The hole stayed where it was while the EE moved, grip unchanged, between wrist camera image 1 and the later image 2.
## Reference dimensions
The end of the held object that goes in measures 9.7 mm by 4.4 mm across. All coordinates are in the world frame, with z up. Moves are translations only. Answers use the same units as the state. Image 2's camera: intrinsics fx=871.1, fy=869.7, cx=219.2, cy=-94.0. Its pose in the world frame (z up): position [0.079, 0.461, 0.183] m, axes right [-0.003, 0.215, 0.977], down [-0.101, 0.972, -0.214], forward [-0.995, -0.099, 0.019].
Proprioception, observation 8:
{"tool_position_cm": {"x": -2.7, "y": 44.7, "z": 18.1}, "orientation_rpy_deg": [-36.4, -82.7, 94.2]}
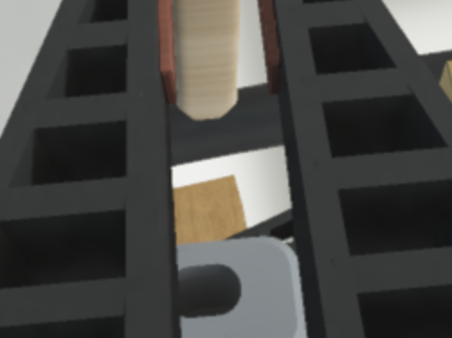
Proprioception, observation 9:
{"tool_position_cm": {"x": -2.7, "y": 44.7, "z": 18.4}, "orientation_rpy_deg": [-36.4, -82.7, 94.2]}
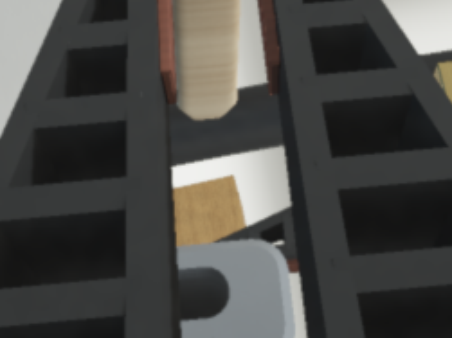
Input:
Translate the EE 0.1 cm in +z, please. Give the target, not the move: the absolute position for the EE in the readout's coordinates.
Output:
{"x": -2.7, "y": 44.7, "z": 18.5}

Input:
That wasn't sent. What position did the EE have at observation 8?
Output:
{"x": -2.7, "y": 44.7, "z": 18.1}
